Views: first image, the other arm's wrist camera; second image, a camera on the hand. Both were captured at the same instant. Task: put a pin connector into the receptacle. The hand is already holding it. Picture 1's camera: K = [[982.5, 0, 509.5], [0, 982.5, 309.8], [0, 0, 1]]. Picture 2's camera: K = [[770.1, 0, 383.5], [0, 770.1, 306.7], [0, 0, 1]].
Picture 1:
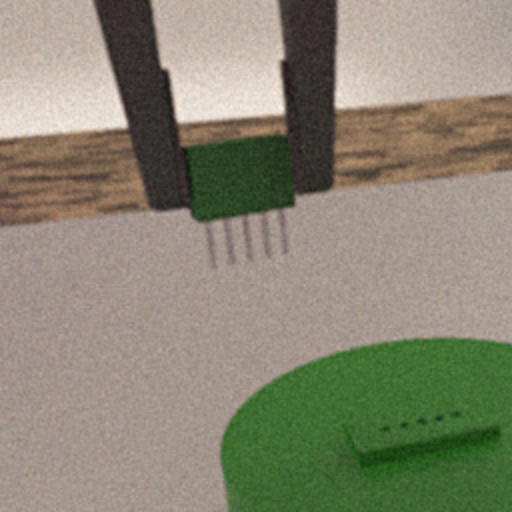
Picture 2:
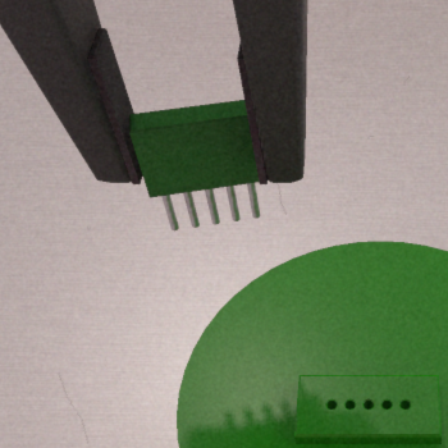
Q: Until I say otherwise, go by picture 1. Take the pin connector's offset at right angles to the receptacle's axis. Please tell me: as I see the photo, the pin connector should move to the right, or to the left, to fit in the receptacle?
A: To the right
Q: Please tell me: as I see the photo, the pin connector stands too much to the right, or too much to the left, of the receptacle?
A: Too much to the left
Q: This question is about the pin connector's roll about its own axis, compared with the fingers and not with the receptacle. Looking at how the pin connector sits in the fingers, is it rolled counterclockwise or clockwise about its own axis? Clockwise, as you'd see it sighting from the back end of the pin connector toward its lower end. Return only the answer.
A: counterclockwise
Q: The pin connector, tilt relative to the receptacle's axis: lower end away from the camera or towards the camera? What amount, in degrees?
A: 2.7° towards
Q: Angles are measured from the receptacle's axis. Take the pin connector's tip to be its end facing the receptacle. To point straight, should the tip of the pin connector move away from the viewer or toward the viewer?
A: away
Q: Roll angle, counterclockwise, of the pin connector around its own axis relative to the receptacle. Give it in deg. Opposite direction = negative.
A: 12.7
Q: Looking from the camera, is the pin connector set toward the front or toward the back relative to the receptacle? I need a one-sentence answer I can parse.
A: It is set toward the back.
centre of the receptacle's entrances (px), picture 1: (421, 421)
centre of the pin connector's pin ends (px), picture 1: (250, 260)
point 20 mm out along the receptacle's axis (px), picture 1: (416, 326)
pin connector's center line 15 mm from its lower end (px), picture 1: (240, 182)
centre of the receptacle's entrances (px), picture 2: (368, 404)
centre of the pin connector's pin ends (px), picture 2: (216, 221)
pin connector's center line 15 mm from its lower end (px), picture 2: (200, 153)
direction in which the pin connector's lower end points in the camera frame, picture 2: [-0.01, 0.63, 0.78]
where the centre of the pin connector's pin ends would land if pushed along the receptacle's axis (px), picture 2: (241, 322)
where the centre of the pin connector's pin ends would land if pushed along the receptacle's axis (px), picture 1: (268, 401)
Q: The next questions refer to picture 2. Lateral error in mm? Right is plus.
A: -22.0 mm
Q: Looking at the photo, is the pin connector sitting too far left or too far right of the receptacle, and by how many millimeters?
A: Too far left, 22.0 mm
